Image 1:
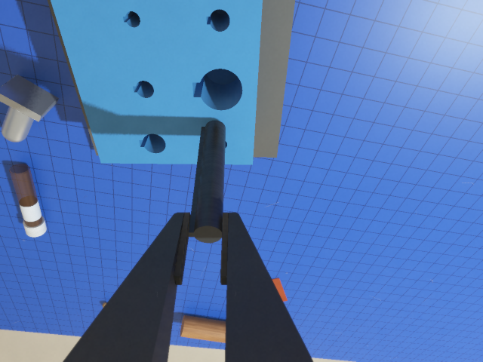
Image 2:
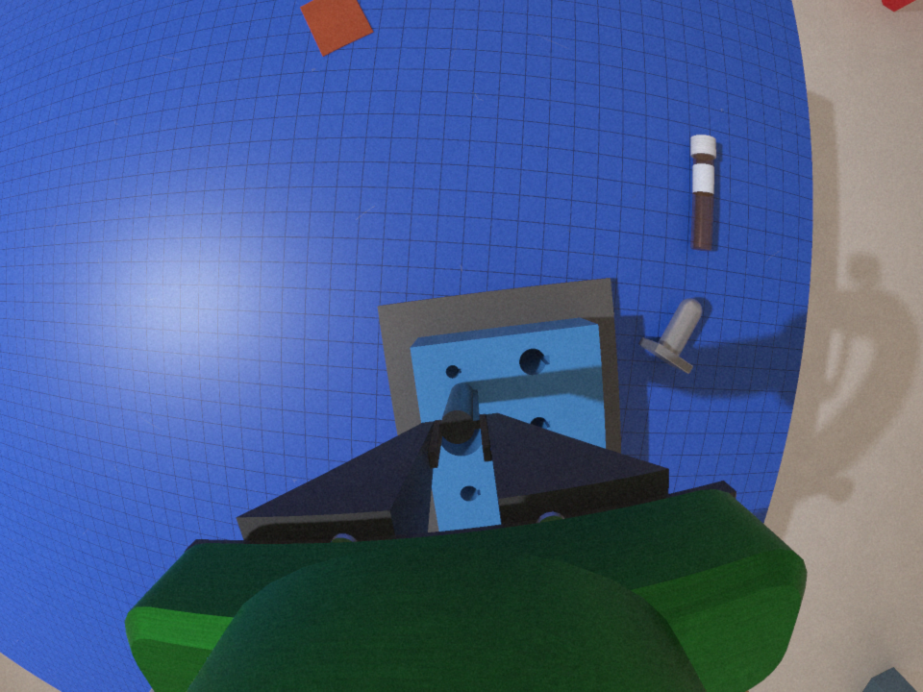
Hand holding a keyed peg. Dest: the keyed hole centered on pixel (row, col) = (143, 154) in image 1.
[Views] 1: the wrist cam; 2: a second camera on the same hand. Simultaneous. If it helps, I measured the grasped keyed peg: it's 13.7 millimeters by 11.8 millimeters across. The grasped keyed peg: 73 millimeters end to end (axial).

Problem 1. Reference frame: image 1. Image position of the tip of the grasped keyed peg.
(215, 128)

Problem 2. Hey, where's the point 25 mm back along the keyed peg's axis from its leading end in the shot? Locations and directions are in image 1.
(213, 157)

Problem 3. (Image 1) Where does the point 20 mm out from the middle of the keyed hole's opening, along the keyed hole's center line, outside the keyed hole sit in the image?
(147, 163)

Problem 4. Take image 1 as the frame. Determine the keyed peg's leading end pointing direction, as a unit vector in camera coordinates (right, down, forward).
[0.00, -0.72, 0.70]

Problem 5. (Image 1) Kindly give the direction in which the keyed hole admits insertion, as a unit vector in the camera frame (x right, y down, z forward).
[0.00, -0.64, 0.77]

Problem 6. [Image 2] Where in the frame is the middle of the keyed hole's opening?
(532, 361)

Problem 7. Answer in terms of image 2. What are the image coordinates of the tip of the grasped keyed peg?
(462, 394)

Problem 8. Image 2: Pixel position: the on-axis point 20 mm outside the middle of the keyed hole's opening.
(538, 369)

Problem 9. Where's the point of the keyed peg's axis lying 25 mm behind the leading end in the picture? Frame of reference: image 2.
(460, 403)

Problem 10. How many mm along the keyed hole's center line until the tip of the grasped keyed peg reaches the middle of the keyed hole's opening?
1.9 mm

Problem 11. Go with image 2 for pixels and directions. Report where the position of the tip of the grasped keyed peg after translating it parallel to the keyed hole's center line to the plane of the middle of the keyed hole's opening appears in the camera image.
(462, 393)

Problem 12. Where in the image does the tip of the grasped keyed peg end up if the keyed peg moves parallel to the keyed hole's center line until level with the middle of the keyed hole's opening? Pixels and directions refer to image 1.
(215, 127)

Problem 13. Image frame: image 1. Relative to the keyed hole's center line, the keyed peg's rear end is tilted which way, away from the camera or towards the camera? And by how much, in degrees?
5° away

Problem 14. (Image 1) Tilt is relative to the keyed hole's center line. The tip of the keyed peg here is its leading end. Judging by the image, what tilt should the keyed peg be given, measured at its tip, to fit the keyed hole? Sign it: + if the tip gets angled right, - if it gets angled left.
2°

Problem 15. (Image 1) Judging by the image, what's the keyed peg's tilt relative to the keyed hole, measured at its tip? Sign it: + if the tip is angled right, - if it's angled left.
-2°

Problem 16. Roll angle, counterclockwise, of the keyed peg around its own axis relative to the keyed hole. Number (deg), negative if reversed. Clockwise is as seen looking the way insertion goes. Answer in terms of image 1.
+1

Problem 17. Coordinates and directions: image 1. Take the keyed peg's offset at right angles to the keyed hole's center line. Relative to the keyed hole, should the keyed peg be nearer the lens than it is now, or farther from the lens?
Farther
